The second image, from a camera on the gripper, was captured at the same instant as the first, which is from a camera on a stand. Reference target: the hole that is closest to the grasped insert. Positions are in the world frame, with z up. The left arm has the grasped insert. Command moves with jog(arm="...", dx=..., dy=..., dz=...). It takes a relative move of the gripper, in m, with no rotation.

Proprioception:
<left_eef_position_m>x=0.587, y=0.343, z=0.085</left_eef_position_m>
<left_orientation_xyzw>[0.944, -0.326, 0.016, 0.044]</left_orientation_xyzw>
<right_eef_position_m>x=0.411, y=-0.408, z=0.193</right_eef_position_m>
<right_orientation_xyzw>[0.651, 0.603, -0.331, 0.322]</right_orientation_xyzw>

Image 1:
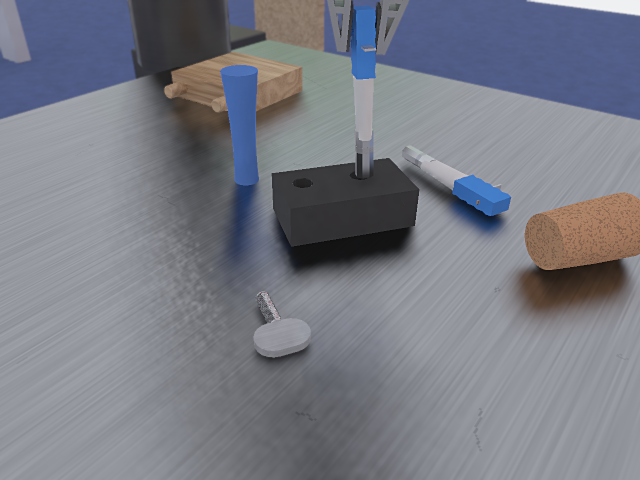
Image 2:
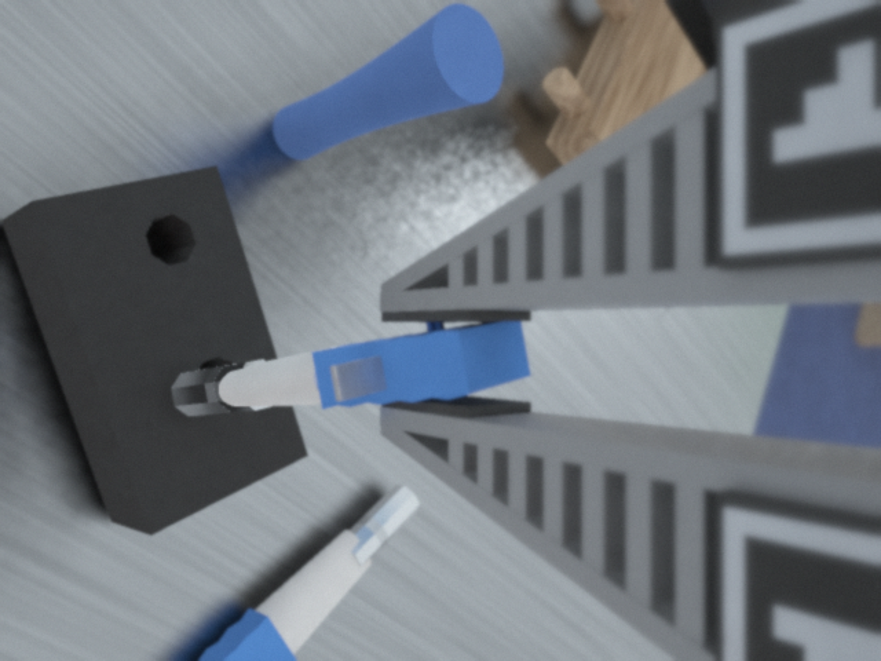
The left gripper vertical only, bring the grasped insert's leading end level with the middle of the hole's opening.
jog(arm="left", dx=0.000, dy=0.000, dz=-0.003)
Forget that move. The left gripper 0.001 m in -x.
jog(arm="left", dx=-0.001, dy=0.000, dz=0.000)
